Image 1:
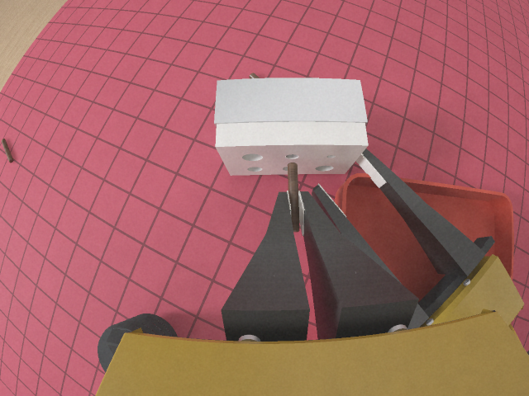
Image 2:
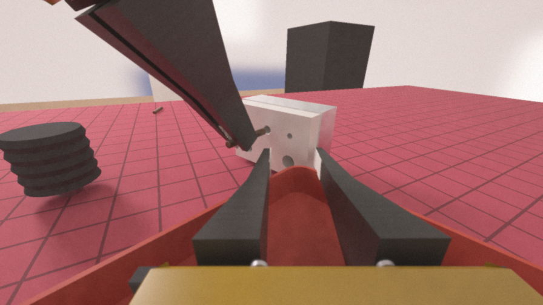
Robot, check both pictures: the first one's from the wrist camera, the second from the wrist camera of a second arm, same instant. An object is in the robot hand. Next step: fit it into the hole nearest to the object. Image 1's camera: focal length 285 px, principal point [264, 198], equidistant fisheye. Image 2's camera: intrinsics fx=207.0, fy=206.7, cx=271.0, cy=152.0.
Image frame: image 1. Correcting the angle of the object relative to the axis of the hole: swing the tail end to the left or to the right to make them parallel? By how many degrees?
0°

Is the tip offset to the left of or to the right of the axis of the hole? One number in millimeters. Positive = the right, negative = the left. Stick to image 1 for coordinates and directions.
0.0
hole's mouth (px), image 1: [292, 156]
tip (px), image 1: [292, 163]
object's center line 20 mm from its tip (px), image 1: [293, 198]
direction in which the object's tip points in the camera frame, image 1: [-0.01, -0.98, 0.20]
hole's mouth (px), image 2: [267, 129]
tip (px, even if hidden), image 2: [263, 131]
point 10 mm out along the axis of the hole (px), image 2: [259, 132]
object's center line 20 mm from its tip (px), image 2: [246, 137]
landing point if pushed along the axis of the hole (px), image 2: [267, 129]
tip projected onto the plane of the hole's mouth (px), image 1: [292, 156]
